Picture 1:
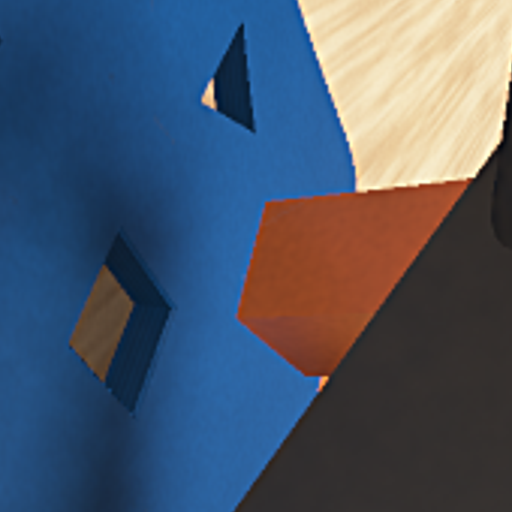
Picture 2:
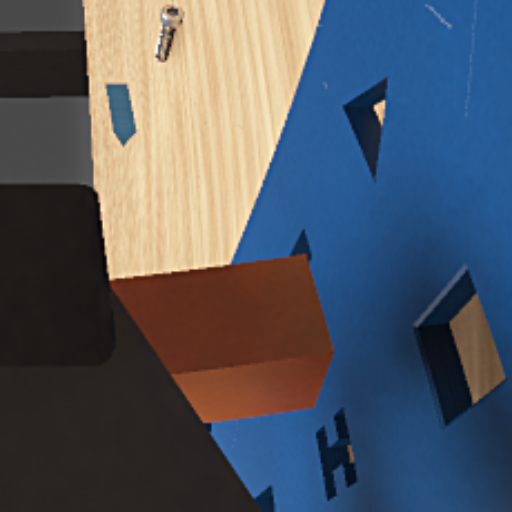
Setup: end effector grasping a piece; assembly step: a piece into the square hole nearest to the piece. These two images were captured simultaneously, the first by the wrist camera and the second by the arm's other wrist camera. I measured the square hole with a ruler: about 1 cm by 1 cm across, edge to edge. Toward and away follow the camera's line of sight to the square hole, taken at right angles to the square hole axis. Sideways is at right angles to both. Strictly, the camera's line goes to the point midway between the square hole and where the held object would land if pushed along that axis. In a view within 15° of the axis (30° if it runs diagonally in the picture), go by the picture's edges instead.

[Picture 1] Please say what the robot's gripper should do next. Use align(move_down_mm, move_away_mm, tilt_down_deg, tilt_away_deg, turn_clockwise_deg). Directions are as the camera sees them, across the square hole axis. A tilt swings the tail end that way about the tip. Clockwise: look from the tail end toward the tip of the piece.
align(3.7, -1.0, 6, 8, 6)
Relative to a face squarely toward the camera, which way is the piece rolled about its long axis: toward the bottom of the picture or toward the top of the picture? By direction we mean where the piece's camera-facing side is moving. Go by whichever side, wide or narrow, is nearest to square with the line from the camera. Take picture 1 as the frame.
Up
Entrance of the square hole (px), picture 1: (127, 325)
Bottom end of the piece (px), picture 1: (285, 291)
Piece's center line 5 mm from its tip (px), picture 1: (345, 287)
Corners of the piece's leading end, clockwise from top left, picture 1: (265, 201), (327, 268), (306, 377), (235, 318)
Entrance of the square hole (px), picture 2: (455, 350)
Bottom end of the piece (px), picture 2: (311, 332)
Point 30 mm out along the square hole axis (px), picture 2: (113, 381)
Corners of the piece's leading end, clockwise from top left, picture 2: (305, 253), (334, 351), (313, 407), (292, 317)
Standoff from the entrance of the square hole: 13 mm
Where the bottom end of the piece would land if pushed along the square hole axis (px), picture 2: (437, 319)
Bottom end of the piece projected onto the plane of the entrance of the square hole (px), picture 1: (137, 278)
